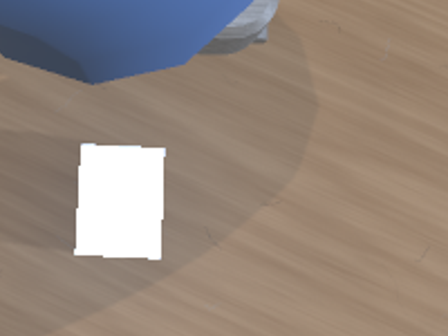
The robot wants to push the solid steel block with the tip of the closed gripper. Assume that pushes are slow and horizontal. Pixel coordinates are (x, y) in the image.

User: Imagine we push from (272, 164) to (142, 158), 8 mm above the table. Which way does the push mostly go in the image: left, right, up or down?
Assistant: left

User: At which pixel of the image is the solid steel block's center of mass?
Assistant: (119, 202)

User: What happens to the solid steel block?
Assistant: It slides, and turns counterclockwise by about 35° (seen from above).
